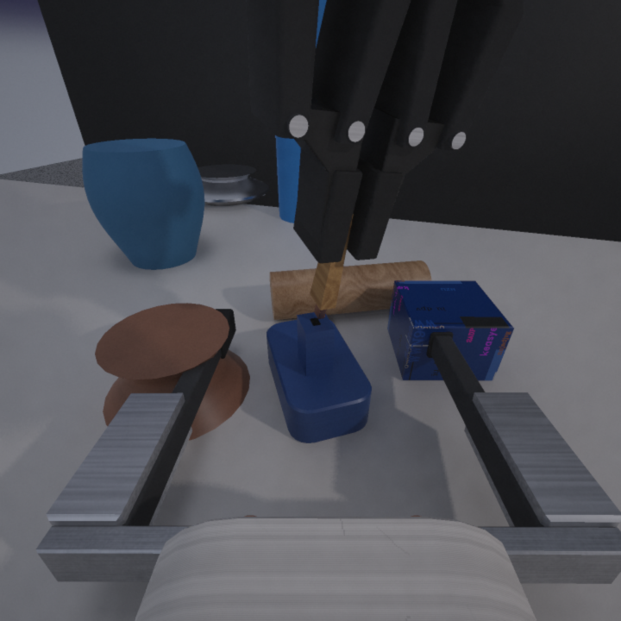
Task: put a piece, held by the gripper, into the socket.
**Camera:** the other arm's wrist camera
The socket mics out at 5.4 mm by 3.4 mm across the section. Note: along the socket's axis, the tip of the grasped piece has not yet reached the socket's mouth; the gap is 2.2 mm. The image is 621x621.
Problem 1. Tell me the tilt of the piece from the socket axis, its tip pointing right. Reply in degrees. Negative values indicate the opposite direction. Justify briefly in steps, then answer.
Tip at [319, 315]
20 mm back along its center line: [328, 273]
If it were straight, that would be at [319, 270]
The difference has a component of 8.7 px right
At about 2.72 px/mm, that's 8.7 / 2.72 = 3.2 mm
Its back end leans asin(3.2 / 20) = 9° that way, so its tip points left
So: -9
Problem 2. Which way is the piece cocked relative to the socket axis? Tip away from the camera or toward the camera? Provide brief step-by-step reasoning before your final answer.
If it were straight, the piece would be seen about 56° from end-on
It's seen about 51° from end-on
Its back end leans 56 - 51 = 5° toward the camera, so its tip points away from the camera
So: Away
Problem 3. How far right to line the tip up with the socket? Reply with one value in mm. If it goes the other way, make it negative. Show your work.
Tip at [319, 315], socket at [315, 321]
Gap along the axis ≈ 2.2 mm
Pushed straight in, it lands at [319, 319]
Its miss has a component of 3.7 px right
Scale that way ≈ 2.48 px/mm
Offset = 3.7 / 2.48 = 1.5 mm
So: -1.5
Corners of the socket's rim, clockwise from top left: [309, 318], [317, 317], [321, 324], [313, 326]
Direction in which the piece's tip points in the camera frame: [-0.17, 0.76, 0.63]
